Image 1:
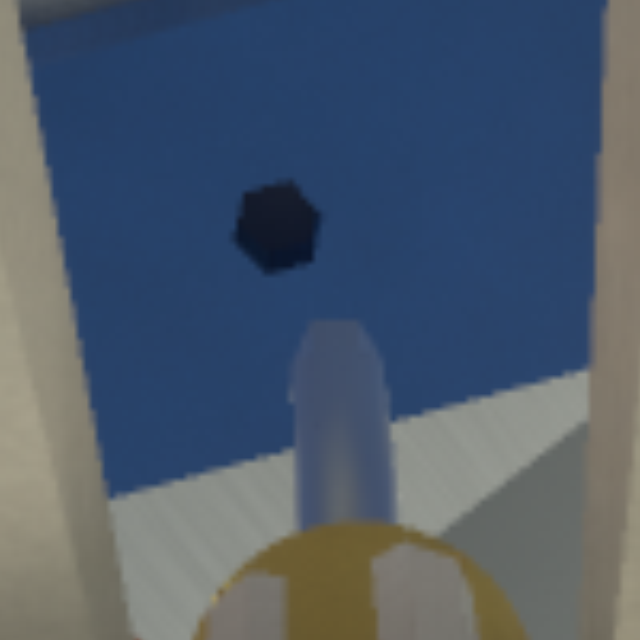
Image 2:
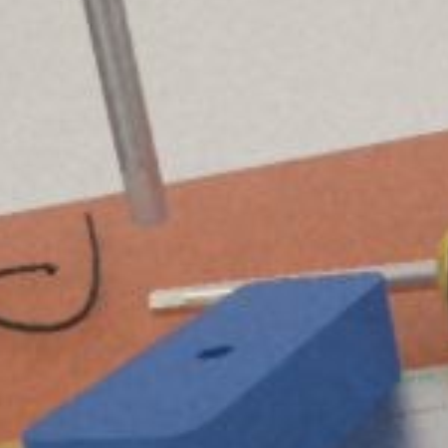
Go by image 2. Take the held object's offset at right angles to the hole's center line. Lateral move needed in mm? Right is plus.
6.2 mm

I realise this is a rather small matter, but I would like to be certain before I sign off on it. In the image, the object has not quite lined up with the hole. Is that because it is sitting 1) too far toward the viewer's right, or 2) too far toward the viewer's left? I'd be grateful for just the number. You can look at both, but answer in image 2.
2
